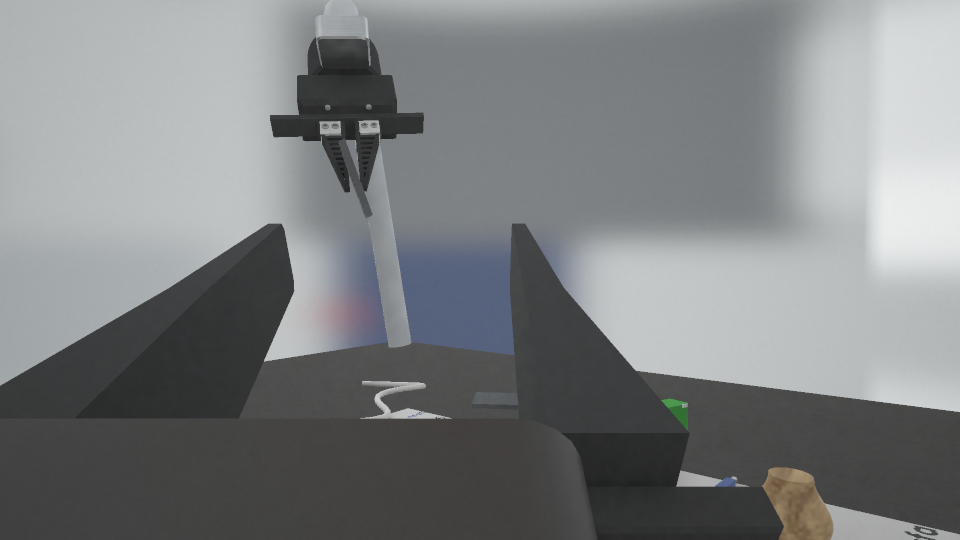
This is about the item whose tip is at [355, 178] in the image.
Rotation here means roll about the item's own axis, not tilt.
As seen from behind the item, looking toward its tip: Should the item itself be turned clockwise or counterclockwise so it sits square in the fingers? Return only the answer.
Counterclockwise
